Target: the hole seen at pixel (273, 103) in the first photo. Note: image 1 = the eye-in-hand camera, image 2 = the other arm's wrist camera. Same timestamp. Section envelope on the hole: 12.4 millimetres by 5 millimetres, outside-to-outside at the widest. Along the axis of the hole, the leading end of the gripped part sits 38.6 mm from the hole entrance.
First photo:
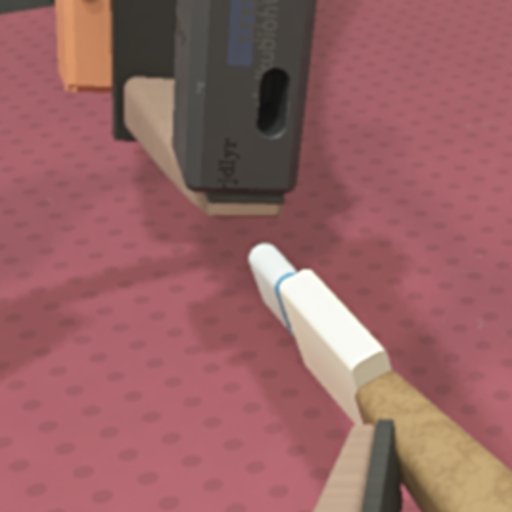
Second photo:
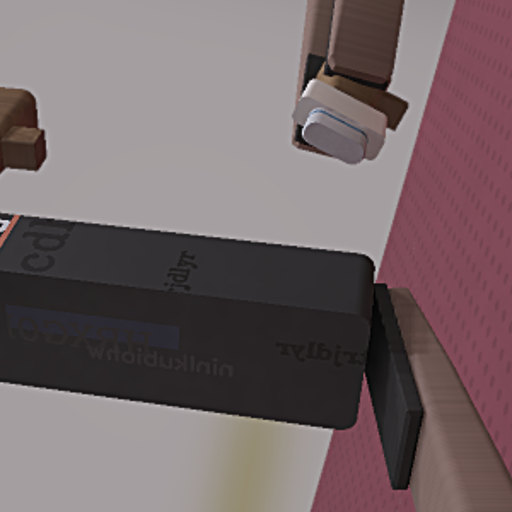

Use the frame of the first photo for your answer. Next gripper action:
Swing the gripped part's rear end 12.6° to the left and 7.9° nearer to the camera, pivoting on its tip. Turn it 22.1° clockwise, as seen from its rear end. Move the gripped part 12 mm to the right and 5 mm nearer to the camera. Then slide it straight in.
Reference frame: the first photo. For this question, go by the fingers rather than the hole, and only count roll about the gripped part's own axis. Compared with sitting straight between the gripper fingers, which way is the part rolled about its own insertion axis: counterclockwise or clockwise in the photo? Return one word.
counterclockwise
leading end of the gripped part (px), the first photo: (268, 273)
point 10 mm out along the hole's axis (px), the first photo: (287, 129)
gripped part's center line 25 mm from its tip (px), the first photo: (353, 370)
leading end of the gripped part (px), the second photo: (333, 143)
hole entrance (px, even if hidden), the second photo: (241, 309)
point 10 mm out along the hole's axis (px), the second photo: (251, 271)
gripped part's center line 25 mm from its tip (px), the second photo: (342, 115)
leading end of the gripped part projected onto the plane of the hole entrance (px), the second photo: (312, 270)
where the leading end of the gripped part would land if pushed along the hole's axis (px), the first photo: (219, 155)
